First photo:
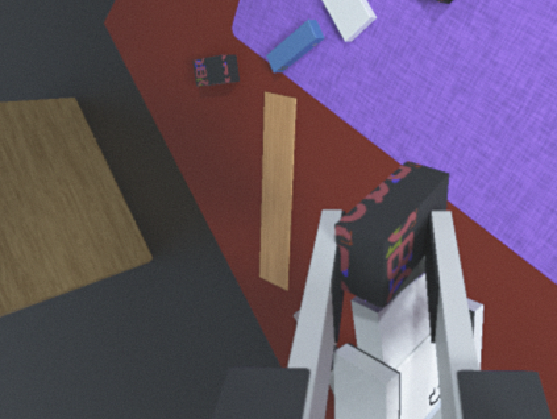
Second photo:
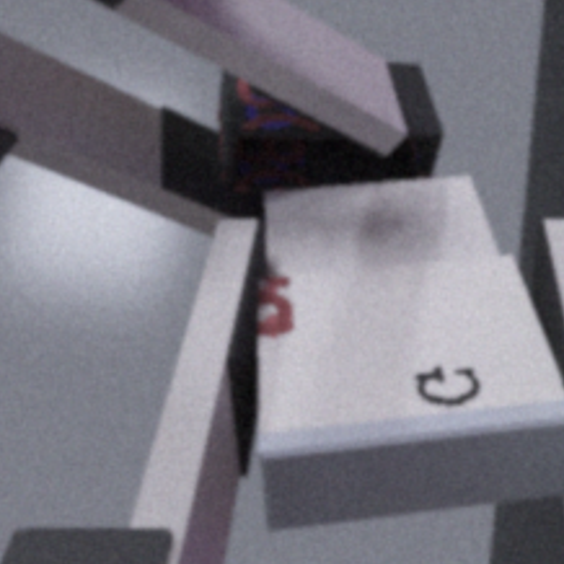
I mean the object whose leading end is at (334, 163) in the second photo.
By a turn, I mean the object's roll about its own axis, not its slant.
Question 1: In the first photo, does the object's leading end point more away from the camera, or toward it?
Away
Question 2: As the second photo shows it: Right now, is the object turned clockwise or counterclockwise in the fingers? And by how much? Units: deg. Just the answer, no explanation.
30° counterclockwise
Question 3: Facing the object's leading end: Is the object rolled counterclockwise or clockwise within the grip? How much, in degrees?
30° counterclockwise
